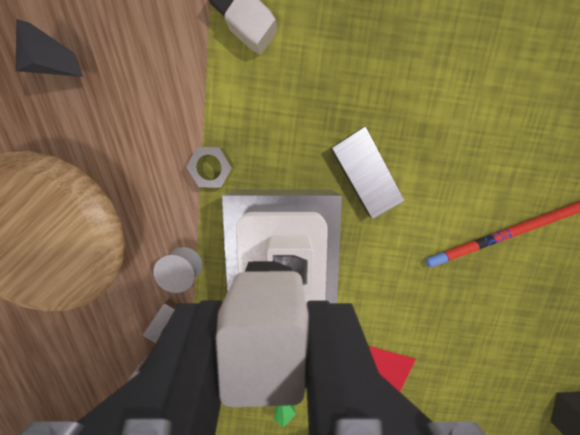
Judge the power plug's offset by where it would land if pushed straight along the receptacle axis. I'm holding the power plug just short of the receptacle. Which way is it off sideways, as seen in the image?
Left.

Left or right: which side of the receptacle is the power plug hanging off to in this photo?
left

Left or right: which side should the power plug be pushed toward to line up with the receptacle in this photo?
right

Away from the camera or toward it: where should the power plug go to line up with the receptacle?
Away from it
